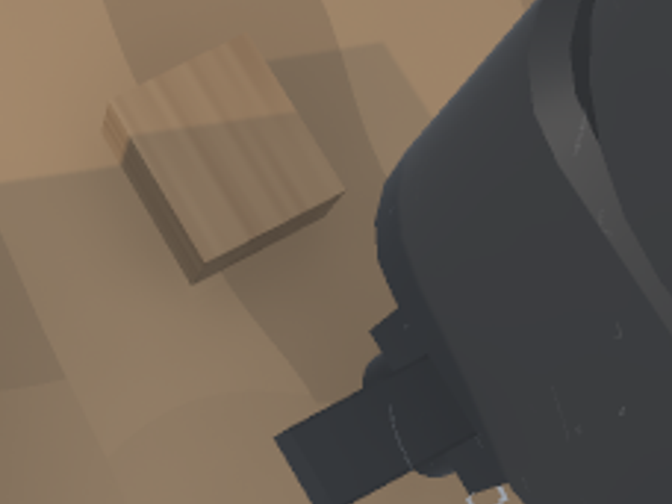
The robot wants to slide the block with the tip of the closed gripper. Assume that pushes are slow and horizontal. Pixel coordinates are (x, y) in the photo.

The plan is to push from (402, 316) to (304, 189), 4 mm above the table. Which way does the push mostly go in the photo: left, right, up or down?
up

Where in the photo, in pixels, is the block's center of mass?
(218, 160)

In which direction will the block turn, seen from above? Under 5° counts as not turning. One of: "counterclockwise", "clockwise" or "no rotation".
counterclockwise
